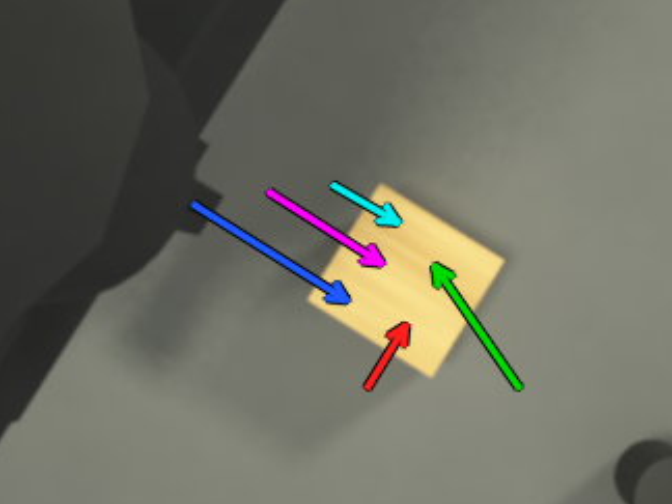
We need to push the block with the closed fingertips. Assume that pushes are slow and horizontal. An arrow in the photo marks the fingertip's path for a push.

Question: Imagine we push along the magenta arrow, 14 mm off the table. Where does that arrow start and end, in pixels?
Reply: From (269, 192) to (380, 262)

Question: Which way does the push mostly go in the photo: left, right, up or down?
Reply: right

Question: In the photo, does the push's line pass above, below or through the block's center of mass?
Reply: Through it

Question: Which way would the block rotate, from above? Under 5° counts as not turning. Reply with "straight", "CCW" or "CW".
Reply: straight
